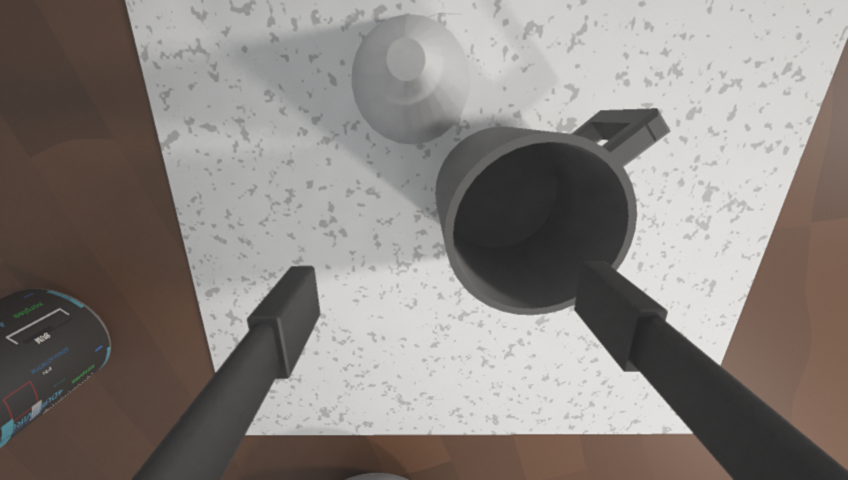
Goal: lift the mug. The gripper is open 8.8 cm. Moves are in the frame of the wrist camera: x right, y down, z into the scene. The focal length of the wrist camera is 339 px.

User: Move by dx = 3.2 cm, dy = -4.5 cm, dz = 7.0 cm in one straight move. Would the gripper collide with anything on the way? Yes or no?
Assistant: Yes

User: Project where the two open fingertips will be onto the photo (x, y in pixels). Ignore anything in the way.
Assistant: (416, 188) and (576, 186)

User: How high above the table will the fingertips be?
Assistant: 2.9 cm

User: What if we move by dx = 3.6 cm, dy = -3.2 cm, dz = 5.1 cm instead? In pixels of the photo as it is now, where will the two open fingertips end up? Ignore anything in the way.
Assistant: (425, 210) and (604, 207)

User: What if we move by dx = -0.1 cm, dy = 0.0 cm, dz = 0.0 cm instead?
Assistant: (316, 291) and (574, 286)
